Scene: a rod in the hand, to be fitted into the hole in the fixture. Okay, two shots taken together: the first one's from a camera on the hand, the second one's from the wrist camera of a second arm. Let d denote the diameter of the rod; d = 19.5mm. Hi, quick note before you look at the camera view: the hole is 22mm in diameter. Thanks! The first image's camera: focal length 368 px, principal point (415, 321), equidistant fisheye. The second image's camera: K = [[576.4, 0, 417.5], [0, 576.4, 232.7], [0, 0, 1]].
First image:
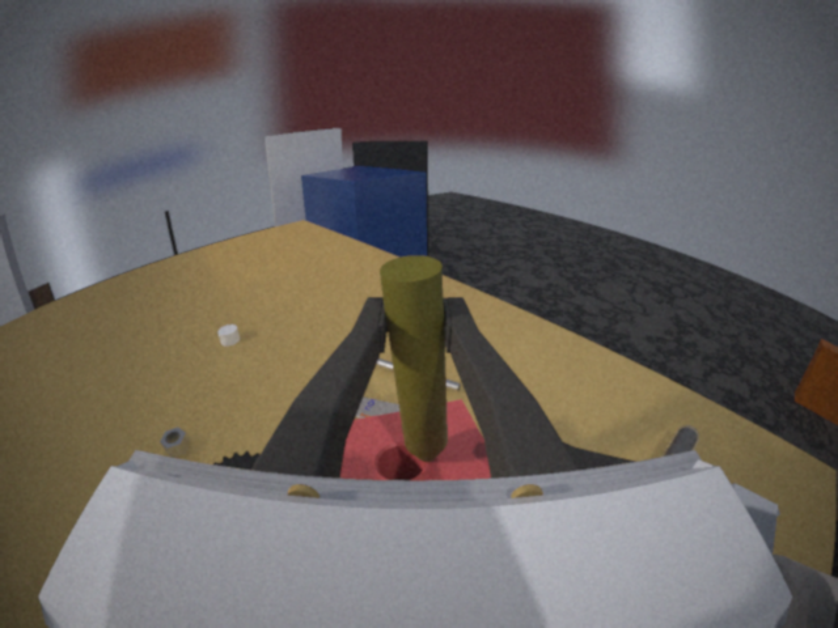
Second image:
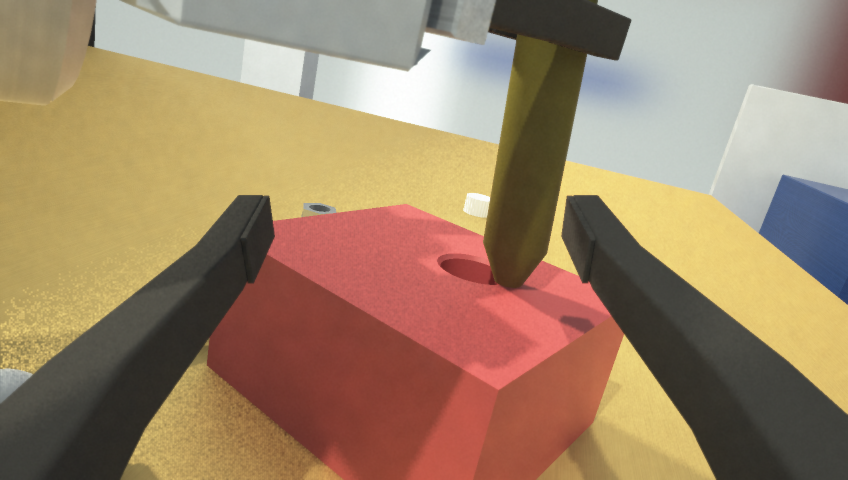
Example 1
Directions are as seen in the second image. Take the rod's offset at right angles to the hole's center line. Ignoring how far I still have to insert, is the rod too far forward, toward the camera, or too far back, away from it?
It's too far forward.
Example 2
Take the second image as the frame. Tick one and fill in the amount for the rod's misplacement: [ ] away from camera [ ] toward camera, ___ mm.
Toward camera, 5.8 mm
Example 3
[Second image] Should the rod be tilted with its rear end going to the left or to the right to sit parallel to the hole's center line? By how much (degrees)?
Right, 5 degrees
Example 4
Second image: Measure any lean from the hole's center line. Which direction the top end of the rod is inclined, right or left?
It is inclined to the left.
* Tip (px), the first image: (427, 455)
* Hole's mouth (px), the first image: (401, 461)
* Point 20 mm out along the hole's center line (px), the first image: (399, 432)
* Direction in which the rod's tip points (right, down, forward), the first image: [0.07, 0.84, 0.54]
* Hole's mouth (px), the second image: (474, 268)
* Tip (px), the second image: (508, 282)
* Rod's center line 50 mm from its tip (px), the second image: (538, 119)
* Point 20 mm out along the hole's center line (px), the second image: (489, 209)
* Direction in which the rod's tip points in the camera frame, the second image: [-0.12, 0.95, 0.29]
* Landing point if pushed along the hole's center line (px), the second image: (508, 283)
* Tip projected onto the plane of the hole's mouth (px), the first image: (427, 455)
